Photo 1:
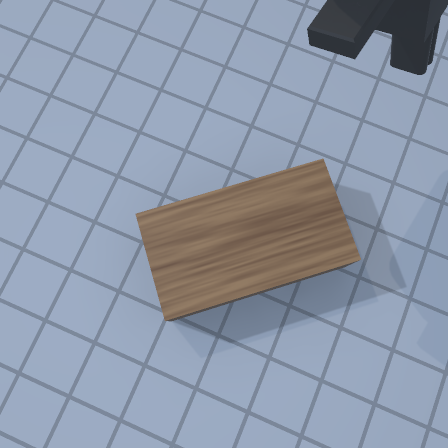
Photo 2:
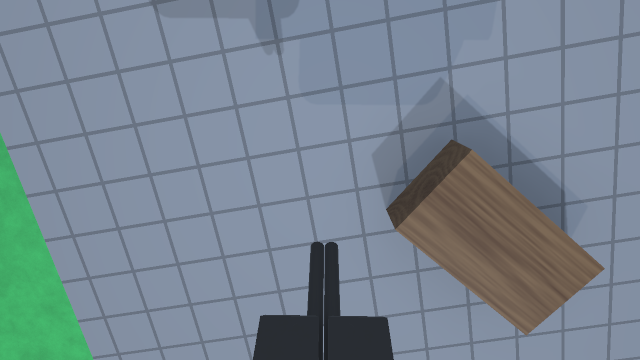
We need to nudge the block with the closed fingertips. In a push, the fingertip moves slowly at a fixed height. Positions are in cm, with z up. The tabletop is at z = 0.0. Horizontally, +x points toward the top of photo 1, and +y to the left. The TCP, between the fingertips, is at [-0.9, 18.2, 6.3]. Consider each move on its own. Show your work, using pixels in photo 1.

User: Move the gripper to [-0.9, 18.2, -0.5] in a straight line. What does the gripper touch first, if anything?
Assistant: Path of the gripper's tip: [410, 63] to [355, 140]
Height above the table: 6.3 cm to -0.5 cm
After 6.2 cm, a finger hits the table at [351, 127].
Answer: The table

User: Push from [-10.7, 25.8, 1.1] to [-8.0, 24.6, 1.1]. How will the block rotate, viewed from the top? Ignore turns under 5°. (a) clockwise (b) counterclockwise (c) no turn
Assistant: Center of mass: [245, 241]
Path: [198, 349] to [227, 283]
The line of the push goes through the center of mass.
The fingertip meets that side 41° from head-on, so it slides along it, and the force ends up left of the center of mass.
That turns it clockwise.
Answer: a

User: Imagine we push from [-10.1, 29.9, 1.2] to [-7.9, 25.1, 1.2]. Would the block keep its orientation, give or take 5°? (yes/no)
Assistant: Center of mass: [245, 241]
Path: [99, 334] to [213, 280]
Looking along the push, its line passes 0.9 cm right of the center of mass.
Pushing on the right turns it counterclockwise.
Answer: no

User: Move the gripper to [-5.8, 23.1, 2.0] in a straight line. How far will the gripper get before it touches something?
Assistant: Path of the gripper's tip: [410, 63] to [263, 228]
Height above the table: 6.3 cm to 2.0 cm
After 7.0 cm, a finger hits the block at [273, 198].
Answer: About 7.0 cm

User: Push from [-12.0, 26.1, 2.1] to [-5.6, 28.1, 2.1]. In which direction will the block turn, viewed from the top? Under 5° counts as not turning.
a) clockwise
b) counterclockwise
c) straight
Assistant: Center of mass: [245, 241]
Path: [186, 385] to [141, 223]
Looking along the push, its line passes 4.0 cm left of the center of mass.
Pushing on the left turns it clockwise.
Answer: a
